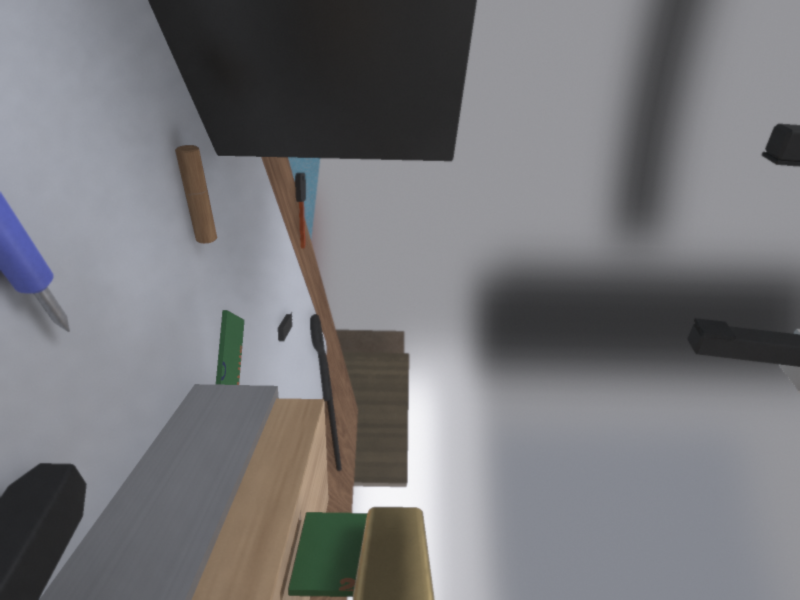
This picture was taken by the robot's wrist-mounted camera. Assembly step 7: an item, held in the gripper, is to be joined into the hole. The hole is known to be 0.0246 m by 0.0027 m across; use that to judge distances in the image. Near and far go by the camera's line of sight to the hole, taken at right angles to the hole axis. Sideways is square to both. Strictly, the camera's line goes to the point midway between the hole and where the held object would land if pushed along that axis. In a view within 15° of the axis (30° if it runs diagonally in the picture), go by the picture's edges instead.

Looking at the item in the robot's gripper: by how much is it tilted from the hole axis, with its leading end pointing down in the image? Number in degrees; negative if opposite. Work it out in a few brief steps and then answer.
Leading end at x=297, y=550
10 mm back along its center line: x=336, y=551
If it were straight, that would be at x=336, y=551
The difference has a component of 0.0 px down in the image
At about 4.33 px/mm, that's 0.0 / 4.33 = 0.0 mm
Its back end leans asin(0.0 / 10) = 0° that way
Answer: 0
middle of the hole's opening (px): x=291, y=553
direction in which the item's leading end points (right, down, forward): [-1.00, -0.02, -0.01]
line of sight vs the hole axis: 80°
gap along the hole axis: 1.4 mm
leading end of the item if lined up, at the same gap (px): x=296, y=553
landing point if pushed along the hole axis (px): x=292, y=550
